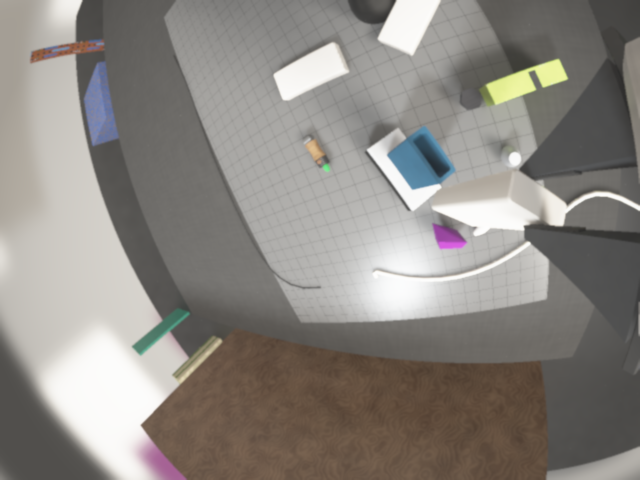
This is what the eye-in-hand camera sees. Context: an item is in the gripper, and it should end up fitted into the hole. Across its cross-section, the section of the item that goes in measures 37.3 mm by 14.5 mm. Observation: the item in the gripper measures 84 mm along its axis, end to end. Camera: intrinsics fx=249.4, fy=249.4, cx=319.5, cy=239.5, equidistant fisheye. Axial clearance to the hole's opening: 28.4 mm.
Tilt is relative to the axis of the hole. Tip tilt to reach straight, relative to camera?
5° toward the camera.
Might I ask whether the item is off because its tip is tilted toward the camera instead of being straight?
No
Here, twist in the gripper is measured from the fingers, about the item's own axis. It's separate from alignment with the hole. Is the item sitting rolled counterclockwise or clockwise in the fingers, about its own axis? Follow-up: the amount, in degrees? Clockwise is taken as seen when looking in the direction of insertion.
24 deg clockwise
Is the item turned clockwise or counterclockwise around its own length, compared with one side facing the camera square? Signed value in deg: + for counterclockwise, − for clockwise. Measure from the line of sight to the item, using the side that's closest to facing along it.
-24
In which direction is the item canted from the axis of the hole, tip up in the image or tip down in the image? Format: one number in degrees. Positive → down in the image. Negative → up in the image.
2
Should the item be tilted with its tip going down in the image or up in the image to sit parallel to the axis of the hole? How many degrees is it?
2 deg up
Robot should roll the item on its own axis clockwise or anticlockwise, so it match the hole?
clockwise
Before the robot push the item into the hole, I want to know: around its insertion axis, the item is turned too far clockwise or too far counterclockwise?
Too far counterclockwise
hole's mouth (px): [432, 154]
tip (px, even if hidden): [456, 207]
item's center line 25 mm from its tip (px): [473, 206]
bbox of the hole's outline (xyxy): [411, 130, 451, 179]
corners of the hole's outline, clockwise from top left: [411, 140], [424, 130], [451, 168], [439, 179]
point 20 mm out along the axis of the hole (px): [444, 148]
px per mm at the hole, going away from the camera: 1.0
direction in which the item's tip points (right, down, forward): [0.07, -0.09, 0.99]
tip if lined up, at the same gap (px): [449, 146]
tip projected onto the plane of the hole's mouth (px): [437, 208]
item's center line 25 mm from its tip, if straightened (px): [476, 207]
